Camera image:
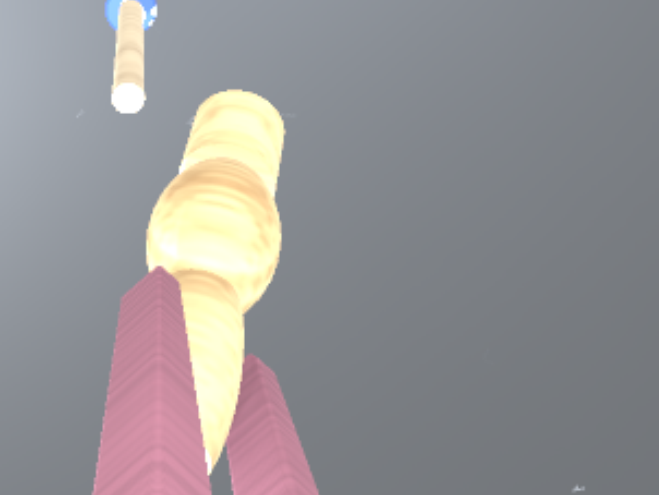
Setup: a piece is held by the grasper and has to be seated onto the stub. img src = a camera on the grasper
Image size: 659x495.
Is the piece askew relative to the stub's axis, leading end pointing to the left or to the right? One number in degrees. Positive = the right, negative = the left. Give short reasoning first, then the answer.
Leading end at (239, 127)
30 mm back along its center line: (209, 256)
If it were straight, that would be at (261, 212)
The difference has a component of 55.5 px to the left
At about 7.68 px/mm, that's 55.5 / 7.68 = 7.2 mm
Its back end leans asin(7.2 / 30) = 14° that way, so its leading end points to the right
=> 14
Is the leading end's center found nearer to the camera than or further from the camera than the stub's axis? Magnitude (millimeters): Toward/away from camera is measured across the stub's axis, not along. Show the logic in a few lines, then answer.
Leading end at (239, 127), stub at (128, 99)
Gap along the axis ≈ 28.3 mm
Pushed straight on, it lands at (224, 71)
Its miss has a component of 17.4 px nearer to the camera
Scale that way ≈ 5.1 px/mm
Offset = 17.4 / 5.1 = 3.4 mm
=> 3.4 mm nearer
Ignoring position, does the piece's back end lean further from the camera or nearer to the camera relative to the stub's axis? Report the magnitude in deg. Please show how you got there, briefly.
If it were straight, the piece would be seen about 22° from end-on
It's seen about 35° from end-on
Its back end leans 35 - 22 = 13° further from the camera, so its leading end points nearer to the camera
=> 13 degrees further
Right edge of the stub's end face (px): (141, 98)
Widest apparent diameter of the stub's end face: 26 px
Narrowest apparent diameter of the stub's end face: 24 px
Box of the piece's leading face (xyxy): [194, 89, 284, 163]
